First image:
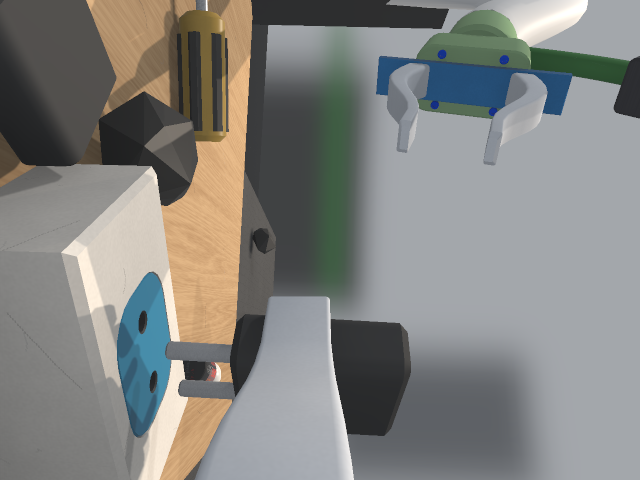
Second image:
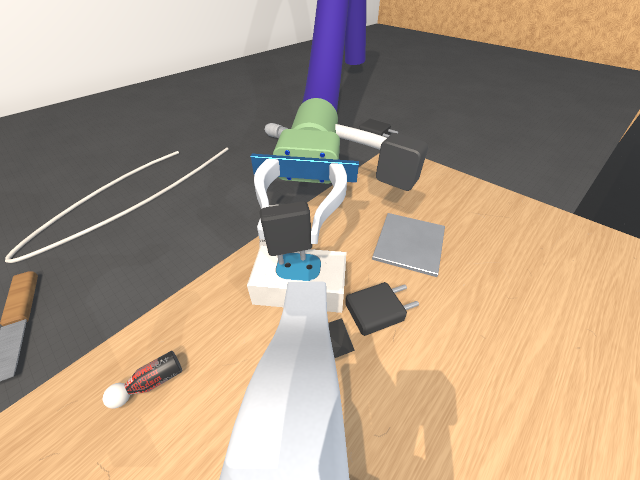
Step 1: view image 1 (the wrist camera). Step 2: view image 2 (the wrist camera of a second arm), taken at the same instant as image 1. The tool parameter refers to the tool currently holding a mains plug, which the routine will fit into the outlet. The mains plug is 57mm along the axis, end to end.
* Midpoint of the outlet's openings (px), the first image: (148, 353)
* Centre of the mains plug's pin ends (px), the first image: (173, 370)
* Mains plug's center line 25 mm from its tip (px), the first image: (271, 375)
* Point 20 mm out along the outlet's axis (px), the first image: (228, 355)
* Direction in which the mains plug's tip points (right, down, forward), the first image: [-1.00, -0.06, -0.01]
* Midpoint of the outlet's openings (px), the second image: (298, 265)
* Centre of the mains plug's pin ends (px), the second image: (292, 260)
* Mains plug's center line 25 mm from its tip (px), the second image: (289, 240)
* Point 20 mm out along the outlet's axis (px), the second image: (297, 250)
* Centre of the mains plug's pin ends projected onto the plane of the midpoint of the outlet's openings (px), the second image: (292, 265)
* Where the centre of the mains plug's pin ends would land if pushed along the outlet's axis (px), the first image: (151, 369)
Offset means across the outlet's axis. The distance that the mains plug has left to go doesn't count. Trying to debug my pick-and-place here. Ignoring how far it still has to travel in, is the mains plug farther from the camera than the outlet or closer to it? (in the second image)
Farther
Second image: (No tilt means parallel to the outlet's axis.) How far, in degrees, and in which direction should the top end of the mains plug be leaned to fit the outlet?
2° to the right
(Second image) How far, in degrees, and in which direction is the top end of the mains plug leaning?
2° to the left
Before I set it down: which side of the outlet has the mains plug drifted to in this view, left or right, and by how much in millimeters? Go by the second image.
Left, 5.0 millimeters
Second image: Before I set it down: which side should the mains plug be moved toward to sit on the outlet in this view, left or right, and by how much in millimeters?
Right, 5.0 millimeters
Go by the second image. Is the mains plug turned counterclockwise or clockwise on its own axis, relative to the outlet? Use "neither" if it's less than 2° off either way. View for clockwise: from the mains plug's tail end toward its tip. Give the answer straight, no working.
Counterclockwise
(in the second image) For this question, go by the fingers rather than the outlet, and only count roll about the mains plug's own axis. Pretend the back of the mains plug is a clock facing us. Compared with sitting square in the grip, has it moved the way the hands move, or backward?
It has moved backward, 19°.
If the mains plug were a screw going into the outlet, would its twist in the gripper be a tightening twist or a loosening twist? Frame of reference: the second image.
It would be a loosening twist of 19 degrees.
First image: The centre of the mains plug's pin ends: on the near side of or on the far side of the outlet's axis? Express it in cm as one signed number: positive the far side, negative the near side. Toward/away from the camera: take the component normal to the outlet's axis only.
0.34
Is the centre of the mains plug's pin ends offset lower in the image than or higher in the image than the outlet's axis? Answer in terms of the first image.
Lower
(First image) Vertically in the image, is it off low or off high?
Low
